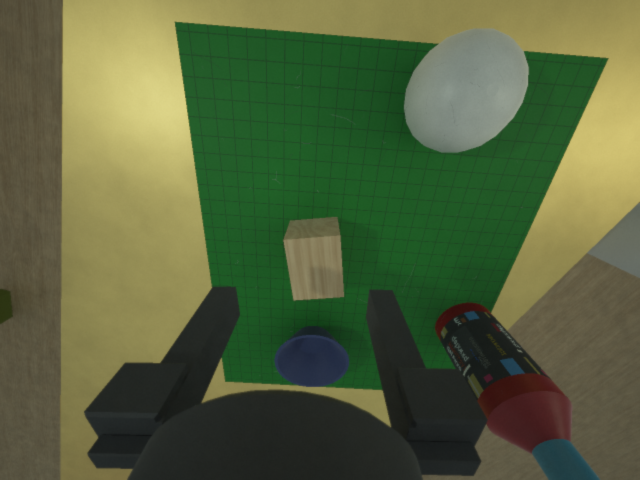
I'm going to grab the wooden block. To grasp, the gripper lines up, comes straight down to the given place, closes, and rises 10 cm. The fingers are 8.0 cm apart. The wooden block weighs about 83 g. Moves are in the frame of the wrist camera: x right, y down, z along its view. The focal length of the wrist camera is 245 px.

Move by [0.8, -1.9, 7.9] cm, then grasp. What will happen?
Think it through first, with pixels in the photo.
Open fingertips: [274, 260] and [359, 261]
Their height above the table: 3.0 cm
Way in: clear.
The fingers overlap it by 1.6 cm from their tips.
Width at the pads: 4.9 cm
Once gripped, the pads press on it about 5° from head-on.
Weight: about 83 g
Center of mass: [316, 257], 0.0 cm horizontally from the middle of where it's gripped
The pads can hold that.
Answer: It's held firmly, and lifts cleanly.
